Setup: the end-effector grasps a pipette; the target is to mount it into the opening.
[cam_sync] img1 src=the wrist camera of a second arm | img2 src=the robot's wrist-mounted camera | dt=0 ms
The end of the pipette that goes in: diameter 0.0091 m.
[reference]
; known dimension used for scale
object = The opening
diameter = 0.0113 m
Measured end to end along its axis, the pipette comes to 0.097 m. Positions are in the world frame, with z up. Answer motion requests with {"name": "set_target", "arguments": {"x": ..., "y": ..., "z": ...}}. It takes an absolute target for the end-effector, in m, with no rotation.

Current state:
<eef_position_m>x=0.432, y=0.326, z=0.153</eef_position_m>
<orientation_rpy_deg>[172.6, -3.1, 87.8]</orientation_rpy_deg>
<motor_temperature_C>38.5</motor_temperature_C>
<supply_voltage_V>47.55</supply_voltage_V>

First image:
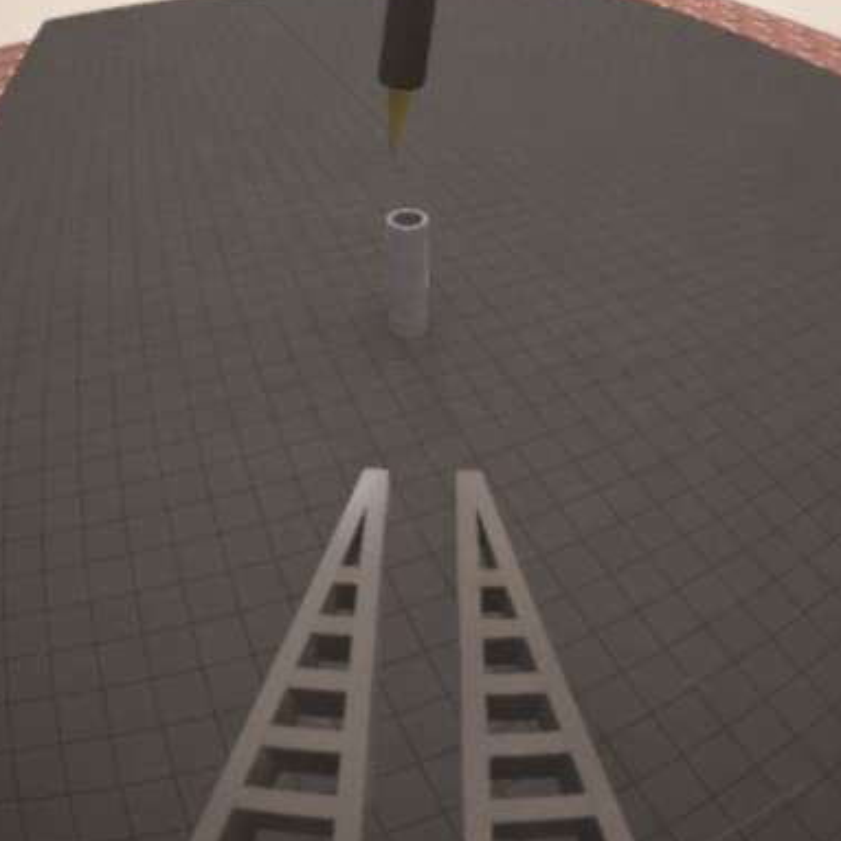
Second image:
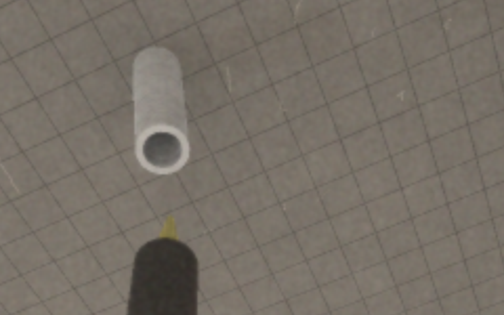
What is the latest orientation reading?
[172.6, -3.1, 87.8]

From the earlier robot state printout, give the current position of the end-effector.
x=0.432, y=0.326, z=0.153
